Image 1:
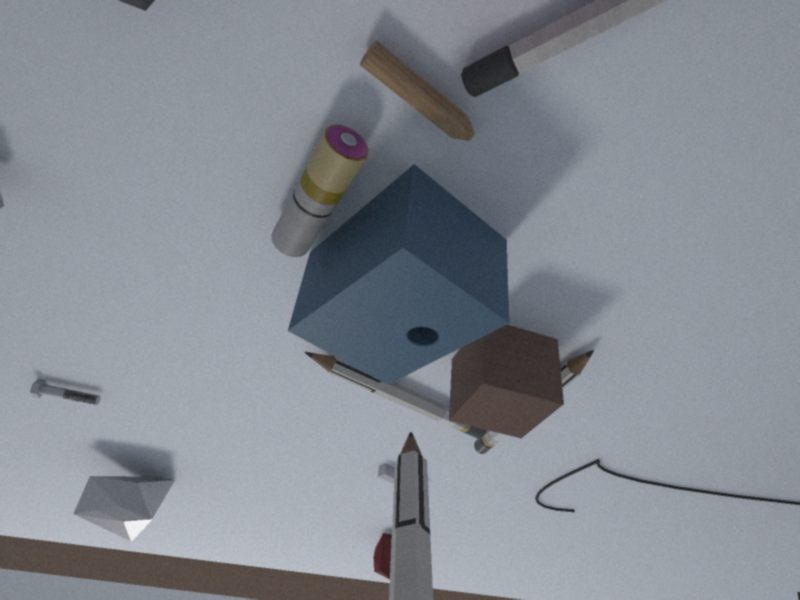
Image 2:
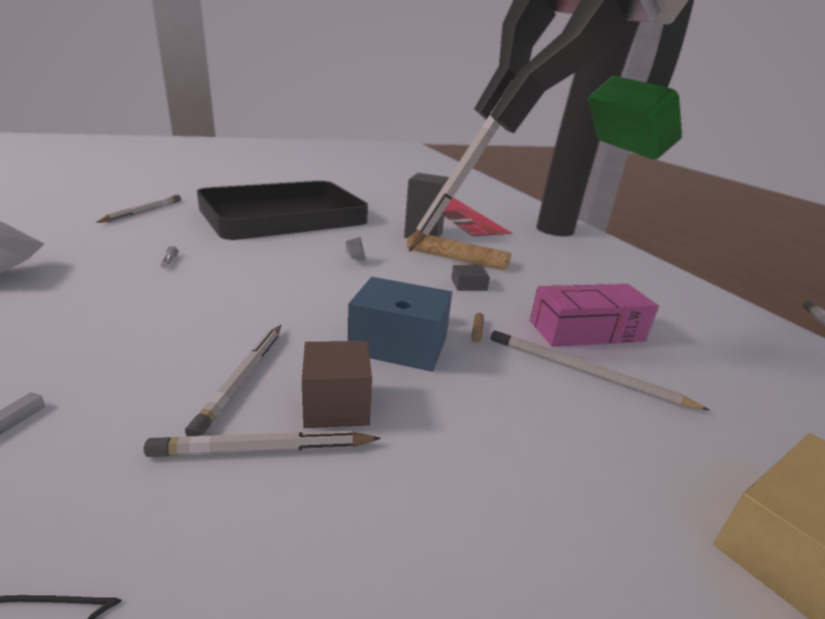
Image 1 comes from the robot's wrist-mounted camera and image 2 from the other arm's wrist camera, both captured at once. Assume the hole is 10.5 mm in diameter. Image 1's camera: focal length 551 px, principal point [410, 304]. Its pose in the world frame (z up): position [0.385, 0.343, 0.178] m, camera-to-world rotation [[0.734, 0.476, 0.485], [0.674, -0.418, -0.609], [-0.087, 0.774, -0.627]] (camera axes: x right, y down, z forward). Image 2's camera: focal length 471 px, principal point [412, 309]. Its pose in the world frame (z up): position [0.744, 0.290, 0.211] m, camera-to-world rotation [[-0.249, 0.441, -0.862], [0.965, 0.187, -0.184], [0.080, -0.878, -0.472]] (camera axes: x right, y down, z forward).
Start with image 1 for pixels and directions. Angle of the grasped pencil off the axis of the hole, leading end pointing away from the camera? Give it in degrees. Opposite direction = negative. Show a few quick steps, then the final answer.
If it were straight, the grasped pencil would be seen about 64° from end-on
It's seen about 34° from end-on
Its rear end leans 64 - 34 = 30° nearer to the camera, so its leading end points further from the camera
Final answer: +30
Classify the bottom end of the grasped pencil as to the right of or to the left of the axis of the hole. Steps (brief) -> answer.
Leading end at [410, 433], hole at [422, 336]
Gap along the axis ≈ 35.8 mm
Pushed straight in, it lands at [420, 334]
Its miss has a component of 2.8 px to the left
Scale that way ≈ 3.0 px/mm
Offset = 2.8 / 3.0 = 0.9 mm
Final answer: Left
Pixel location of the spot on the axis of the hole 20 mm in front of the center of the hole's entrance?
[418, 388]
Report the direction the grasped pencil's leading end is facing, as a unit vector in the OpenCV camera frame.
[0.00, -0.36, 0.93]
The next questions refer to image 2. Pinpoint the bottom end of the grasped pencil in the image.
[409, 251]
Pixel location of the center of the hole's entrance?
[403, 304]
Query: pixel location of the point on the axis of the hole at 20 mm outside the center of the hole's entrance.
[405, 276]
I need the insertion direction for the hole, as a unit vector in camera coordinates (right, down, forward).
[-0.08, 0.88, 0.47]
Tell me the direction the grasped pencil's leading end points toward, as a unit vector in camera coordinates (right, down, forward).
[-0.55, 0.80, 0.24]
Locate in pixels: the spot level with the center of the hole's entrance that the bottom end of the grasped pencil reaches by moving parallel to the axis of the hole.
[404, 303]
